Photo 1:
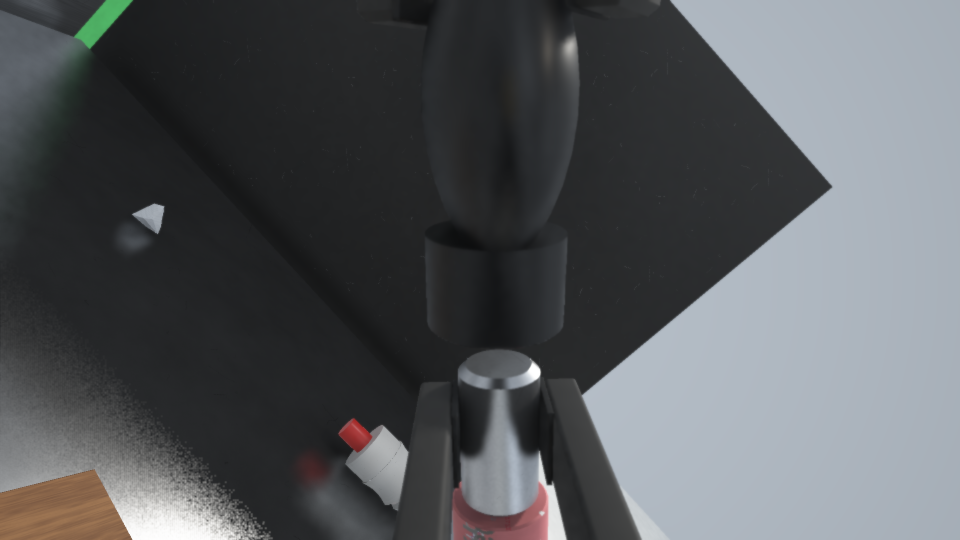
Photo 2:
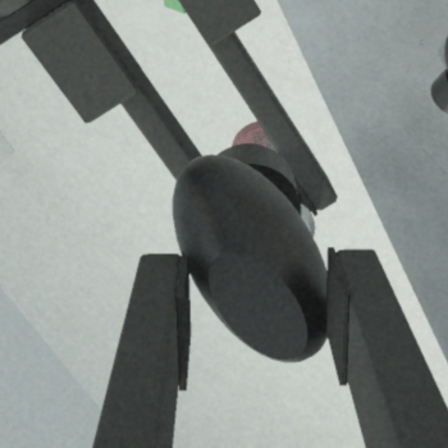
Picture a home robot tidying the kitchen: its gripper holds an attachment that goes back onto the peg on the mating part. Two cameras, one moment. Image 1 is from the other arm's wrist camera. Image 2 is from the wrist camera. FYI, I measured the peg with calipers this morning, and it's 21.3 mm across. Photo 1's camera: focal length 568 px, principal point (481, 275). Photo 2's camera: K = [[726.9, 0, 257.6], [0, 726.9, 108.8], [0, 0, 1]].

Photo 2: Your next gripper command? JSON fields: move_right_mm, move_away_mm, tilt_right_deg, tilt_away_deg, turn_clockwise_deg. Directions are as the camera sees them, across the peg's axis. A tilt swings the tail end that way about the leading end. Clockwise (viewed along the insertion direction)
{"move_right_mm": 7.7, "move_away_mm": 27.1, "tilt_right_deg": 2, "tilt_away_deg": 2, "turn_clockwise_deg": 0}
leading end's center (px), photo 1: (495, 320)
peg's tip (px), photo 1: (498, 363)
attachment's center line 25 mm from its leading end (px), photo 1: (496, 196)
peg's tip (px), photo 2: (283, 232)
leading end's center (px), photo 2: (247, 188)
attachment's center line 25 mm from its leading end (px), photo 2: (251, 223)
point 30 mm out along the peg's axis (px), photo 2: (295, 277)
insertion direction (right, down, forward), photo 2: [-0.08, -0.27, 0.96]
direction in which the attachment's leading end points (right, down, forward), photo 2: [-0.05, -0.25, 0.97]
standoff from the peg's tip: 22.6 mm
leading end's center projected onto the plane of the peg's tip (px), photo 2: (243, 161)
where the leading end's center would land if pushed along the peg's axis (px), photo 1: (496, 420)
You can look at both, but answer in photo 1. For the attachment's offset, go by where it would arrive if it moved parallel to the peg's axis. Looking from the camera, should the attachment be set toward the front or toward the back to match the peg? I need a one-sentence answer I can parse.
It should be set toward the back.
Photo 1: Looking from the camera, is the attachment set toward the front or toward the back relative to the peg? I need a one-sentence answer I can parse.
It is set toward the front.
